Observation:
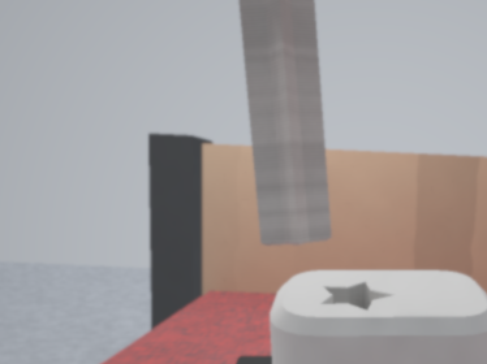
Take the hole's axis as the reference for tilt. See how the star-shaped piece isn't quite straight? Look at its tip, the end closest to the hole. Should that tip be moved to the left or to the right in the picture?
Left

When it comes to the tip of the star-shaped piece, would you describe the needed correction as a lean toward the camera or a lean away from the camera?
Away

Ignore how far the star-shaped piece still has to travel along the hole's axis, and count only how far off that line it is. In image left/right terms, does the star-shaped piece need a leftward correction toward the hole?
No

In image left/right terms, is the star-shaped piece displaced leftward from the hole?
Yes

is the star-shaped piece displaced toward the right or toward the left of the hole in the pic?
toward the left

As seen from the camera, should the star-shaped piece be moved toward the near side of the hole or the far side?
far

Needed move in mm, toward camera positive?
-5.4 mm

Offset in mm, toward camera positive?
5.4 mm
